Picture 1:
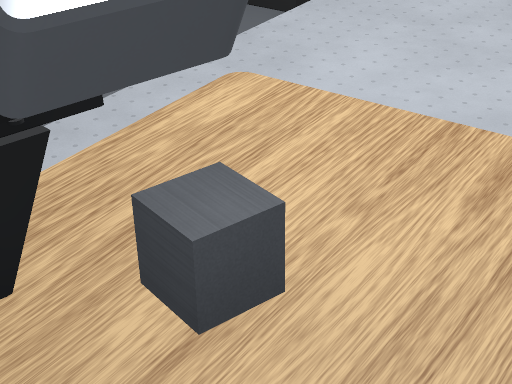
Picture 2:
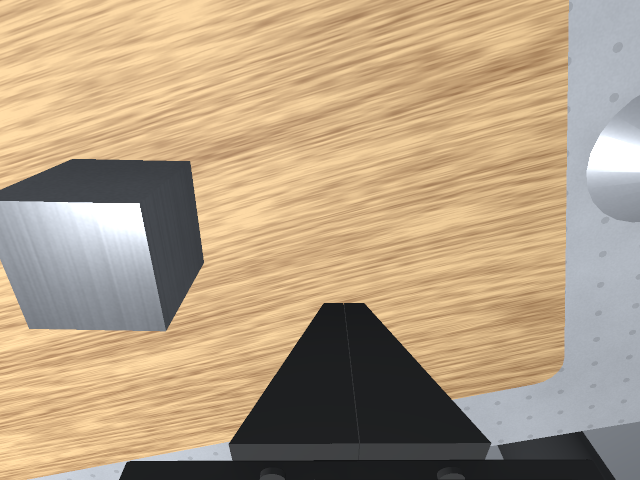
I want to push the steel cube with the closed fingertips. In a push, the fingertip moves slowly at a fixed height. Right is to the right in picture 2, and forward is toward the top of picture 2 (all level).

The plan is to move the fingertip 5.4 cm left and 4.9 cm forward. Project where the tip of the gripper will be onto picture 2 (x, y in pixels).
(161, 172)

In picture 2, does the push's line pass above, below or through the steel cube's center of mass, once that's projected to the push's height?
Above it

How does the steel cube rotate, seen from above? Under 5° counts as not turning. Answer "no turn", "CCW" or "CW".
CCW

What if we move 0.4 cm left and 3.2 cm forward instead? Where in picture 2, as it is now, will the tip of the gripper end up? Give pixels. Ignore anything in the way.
(333, 227)
